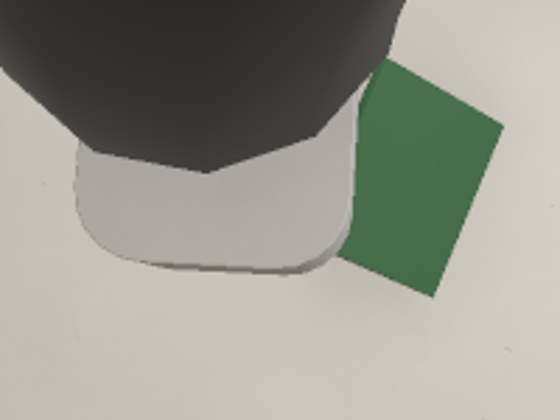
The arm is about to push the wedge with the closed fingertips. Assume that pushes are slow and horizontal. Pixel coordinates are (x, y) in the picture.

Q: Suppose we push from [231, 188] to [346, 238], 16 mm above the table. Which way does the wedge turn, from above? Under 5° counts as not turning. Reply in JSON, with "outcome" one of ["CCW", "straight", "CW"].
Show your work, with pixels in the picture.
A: In the picture, it goes mostly right.
The center of mass is at [388, 173].
The push's line passes below the center of mass.
Pushing right, below the center of mass, turns it counterclockwise.
Answer: {"outcome": "CCW"}
